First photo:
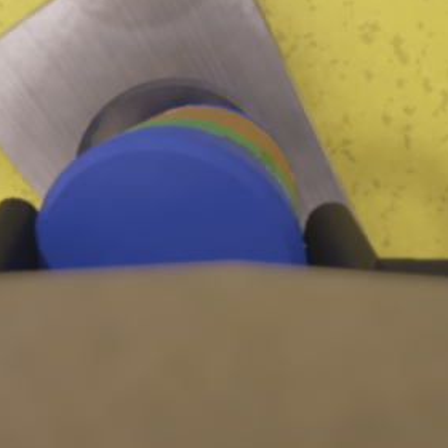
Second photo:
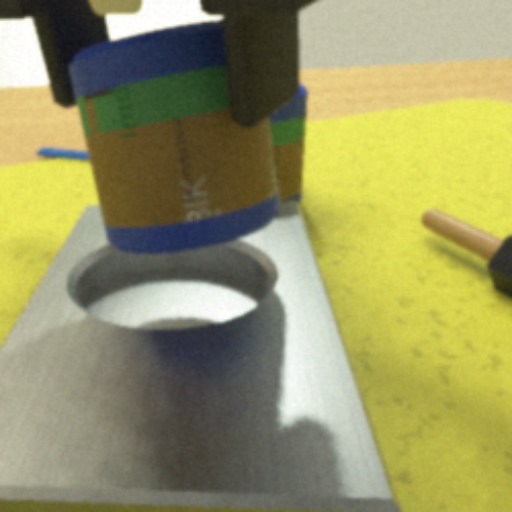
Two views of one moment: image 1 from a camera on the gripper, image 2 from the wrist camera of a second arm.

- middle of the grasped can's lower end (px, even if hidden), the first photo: x=203, y=194
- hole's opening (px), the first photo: x=176, y=184
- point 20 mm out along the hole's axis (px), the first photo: x=177, y=215
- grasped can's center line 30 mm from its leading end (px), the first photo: x=177, y=244
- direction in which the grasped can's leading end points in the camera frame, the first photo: [0.21, -0.35, 0.92]
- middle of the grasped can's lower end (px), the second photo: x=193, y=230
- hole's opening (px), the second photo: x=171, y=272
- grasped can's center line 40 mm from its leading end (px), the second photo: x=163, y=54
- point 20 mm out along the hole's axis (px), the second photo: x=167, y=196
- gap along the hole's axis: 12 mm
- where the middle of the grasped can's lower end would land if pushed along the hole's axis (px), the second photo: x=195, y=275
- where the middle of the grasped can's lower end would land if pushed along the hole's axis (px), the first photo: x=200, y=177
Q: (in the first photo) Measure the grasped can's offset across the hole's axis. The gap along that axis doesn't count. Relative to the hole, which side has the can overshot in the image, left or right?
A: Right
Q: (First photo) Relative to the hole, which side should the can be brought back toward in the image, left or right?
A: Left
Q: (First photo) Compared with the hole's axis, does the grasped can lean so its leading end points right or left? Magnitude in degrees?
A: right, 12°
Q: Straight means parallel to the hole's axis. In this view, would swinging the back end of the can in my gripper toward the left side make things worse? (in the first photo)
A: Yes
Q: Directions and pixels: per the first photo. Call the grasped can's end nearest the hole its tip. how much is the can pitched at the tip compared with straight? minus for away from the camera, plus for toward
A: -6°
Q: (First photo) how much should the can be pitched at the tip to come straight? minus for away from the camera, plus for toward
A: +6°
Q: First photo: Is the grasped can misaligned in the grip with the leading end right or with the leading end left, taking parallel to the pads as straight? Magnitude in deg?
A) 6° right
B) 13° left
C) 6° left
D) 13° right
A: D
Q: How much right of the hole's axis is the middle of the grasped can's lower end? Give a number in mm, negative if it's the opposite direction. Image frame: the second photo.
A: 6
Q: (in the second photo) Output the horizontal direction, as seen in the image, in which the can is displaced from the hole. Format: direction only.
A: right
